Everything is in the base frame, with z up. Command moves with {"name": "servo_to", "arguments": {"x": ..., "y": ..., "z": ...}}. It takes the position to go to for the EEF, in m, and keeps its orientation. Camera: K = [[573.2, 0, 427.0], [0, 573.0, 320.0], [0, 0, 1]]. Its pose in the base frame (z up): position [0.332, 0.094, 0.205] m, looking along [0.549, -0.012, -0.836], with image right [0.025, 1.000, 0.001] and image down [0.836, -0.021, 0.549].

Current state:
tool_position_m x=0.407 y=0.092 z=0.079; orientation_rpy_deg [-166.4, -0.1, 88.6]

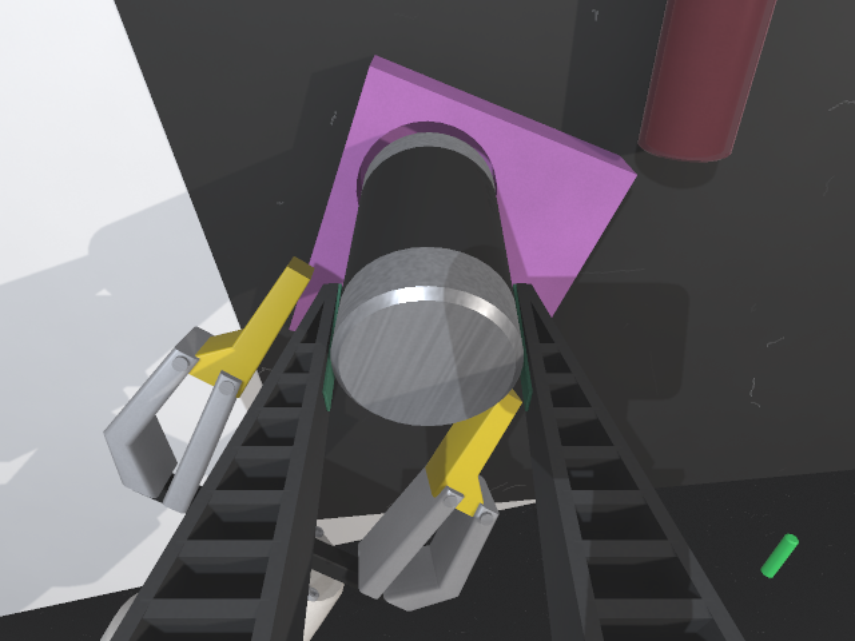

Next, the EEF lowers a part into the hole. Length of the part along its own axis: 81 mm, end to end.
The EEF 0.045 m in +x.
{"name": "servo_to", "arguments": {"x": 0.452, "y": 0.092, "z": 0.079}}

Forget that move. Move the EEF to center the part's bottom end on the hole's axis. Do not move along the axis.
{"name": "servo_to", "arguments": {"x": 0.409, "y": 0.091, "z": 0.079}}
